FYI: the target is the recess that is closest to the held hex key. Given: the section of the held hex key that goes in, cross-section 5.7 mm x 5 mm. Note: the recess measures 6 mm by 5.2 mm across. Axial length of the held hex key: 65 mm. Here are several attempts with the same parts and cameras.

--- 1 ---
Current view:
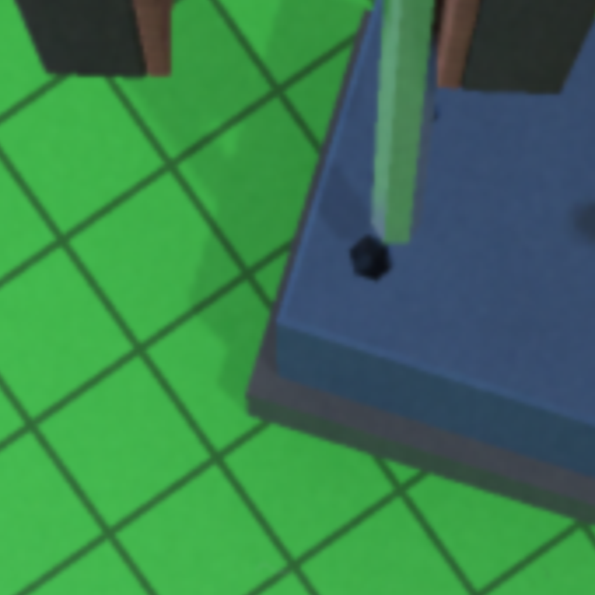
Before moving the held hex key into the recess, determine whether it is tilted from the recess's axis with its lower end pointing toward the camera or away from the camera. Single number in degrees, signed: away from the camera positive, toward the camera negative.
-7

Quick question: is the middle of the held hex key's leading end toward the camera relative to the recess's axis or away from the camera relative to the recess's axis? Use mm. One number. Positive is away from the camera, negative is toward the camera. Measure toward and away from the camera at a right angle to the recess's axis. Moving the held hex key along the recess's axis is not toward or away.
-0.3

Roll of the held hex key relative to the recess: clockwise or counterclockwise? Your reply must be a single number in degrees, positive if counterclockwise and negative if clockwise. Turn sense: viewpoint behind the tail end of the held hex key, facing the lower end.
+16
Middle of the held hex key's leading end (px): x=396, y=225
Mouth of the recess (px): x=372, y=257
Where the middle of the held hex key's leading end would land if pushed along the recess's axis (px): x=389, y=263

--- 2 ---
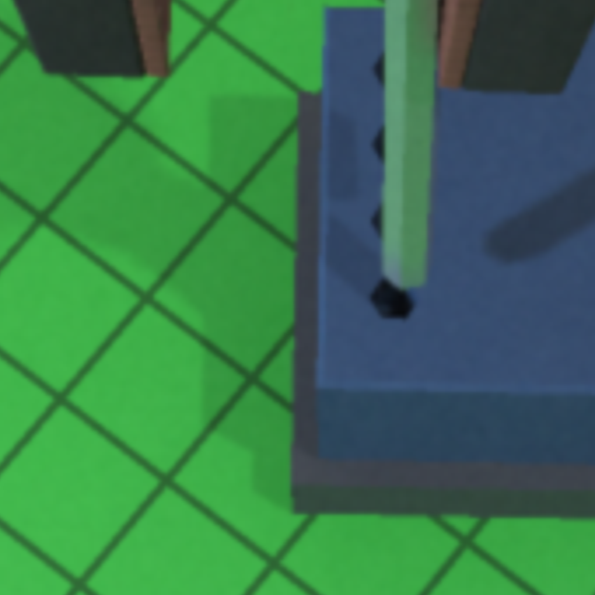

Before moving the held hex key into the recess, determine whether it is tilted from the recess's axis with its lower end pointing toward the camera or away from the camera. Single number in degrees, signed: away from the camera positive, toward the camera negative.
-10

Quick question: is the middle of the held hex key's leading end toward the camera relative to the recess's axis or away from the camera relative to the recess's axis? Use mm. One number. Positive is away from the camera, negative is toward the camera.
+0.2

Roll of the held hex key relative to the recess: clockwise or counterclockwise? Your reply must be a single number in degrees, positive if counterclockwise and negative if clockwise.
+12
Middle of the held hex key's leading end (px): x=407, y=271
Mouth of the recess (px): x=394, y=298
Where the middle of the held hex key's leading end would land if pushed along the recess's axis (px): x=404, y=298
